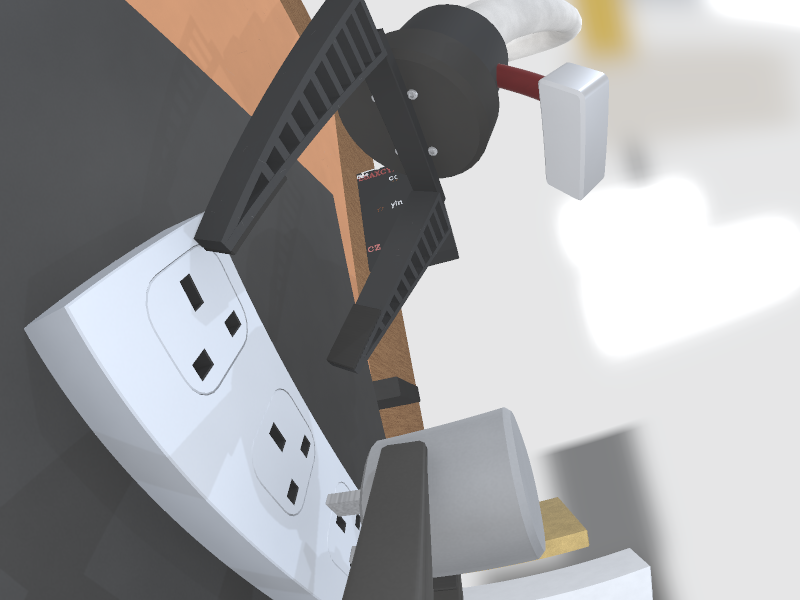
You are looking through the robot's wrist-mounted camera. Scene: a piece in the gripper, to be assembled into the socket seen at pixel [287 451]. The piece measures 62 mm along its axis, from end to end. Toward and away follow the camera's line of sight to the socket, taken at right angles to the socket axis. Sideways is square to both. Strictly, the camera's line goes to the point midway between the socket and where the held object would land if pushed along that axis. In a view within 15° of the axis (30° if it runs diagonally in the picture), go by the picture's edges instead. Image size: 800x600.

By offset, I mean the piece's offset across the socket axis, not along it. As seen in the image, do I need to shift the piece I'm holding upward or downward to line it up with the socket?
upward
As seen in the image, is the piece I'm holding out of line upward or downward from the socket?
downward
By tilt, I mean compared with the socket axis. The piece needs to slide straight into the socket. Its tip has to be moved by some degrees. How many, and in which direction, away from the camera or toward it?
8 degrees, toward the camera.
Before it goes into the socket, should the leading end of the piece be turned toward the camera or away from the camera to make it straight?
toward
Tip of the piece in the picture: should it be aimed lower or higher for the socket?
higher
